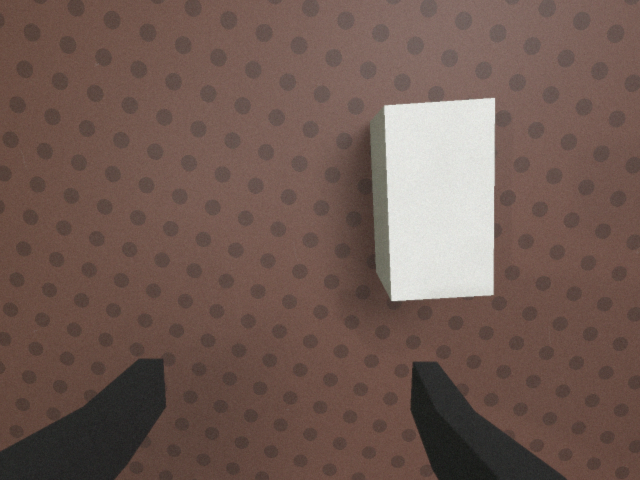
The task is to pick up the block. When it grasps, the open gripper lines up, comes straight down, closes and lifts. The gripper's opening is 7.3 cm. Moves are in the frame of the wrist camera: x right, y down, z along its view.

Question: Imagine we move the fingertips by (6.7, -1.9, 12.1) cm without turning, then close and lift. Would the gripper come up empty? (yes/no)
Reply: no

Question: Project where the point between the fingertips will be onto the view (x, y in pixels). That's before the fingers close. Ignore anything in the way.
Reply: (416, 279)

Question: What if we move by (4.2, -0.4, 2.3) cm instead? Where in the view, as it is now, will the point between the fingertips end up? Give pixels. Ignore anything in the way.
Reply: (410, 348)
